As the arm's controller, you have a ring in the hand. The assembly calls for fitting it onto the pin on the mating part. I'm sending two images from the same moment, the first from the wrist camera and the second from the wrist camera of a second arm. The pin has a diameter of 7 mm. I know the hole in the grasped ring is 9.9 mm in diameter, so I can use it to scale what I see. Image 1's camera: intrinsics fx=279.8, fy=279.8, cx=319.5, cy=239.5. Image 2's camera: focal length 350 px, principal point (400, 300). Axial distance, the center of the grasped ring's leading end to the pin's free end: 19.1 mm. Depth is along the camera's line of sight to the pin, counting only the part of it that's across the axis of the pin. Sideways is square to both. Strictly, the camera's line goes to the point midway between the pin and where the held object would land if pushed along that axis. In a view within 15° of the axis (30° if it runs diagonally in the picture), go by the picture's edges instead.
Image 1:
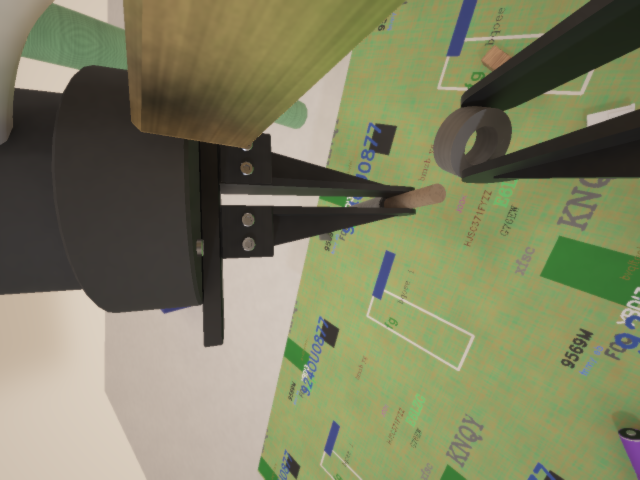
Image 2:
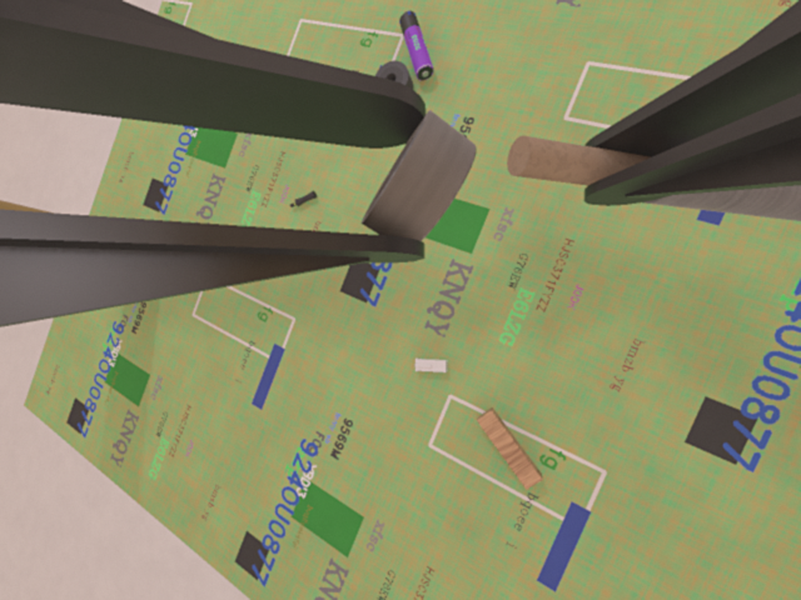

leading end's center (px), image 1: (461, 140)
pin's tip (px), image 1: (437, 193)
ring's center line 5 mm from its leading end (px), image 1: (473, 143)
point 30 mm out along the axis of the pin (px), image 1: (517, 173)
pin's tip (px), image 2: (518, 156)
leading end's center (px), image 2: (437, 200)
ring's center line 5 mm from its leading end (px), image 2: (410, 180)
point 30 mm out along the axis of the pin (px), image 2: (357, 132)
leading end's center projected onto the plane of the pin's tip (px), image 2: (544, 210)
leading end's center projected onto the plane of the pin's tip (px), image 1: (420, 159)
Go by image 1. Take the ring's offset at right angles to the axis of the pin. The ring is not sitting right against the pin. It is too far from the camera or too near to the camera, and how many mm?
Too near to the camera, by 3 mm.
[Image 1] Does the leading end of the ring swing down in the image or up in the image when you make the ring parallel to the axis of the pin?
down
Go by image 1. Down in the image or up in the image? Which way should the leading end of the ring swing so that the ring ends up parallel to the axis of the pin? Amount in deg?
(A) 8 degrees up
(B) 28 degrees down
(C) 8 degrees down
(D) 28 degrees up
B
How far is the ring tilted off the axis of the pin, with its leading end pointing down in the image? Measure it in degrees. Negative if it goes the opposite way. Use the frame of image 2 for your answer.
27
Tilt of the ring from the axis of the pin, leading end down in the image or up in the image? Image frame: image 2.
down
